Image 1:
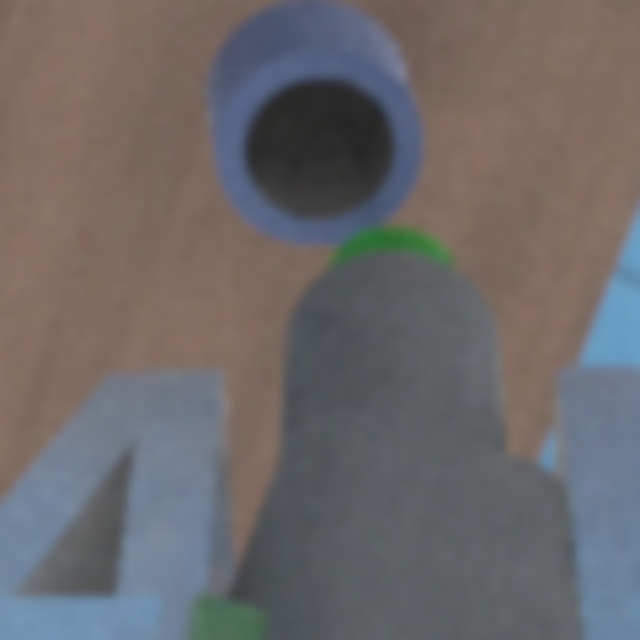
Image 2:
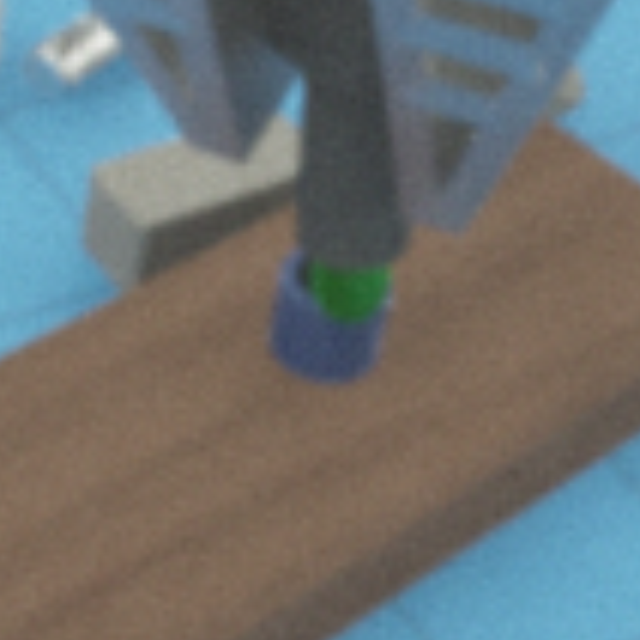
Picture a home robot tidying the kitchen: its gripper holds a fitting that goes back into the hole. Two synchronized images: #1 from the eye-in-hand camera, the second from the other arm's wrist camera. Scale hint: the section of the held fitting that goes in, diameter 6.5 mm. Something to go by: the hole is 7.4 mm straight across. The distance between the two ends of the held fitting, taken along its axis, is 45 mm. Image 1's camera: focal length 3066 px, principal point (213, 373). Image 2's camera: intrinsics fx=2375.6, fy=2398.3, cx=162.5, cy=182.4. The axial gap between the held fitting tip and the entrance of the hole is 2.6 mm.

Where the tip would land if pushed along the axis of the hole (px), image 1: (385, 251)
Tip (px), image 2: (348, 304)
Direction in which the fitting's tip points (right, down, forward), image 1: [0.05, -0.47, 0.88]
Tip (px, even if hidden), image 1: (390, 271)
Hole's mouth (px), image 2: (336, 279)
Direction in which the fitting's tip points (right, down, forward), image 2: [0.00, 0.78, 0.62]
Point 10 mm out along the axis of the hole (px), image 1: (337, 227)
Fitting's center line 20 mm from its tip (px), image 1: (393, 480)

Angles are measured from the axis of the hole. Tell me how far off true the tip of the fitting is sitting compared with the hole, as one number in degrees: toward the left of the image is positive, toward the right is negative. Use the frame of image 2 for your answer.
-6.3°

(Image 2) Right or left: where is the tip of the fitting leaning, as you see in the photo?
right

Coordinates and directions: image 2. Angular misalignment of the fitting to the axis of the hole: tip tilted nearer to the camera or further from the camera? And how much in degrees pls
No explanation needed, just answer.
Further, 1.4°
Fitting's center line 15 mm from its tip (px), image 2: (357, 164)
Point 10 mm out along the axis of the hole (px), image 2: (355, 189)
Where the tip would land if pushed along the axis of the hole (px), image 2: (343, 327)
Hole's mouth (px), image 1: (319, 149)

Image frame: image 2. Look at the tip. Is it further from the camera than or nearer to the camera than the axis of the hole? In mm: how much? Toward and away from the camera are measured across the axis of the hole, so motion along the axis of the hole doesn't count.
Nearer, 6 mm

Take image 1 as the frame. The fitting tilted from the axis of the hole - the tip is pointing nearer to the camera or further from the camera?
Nearer
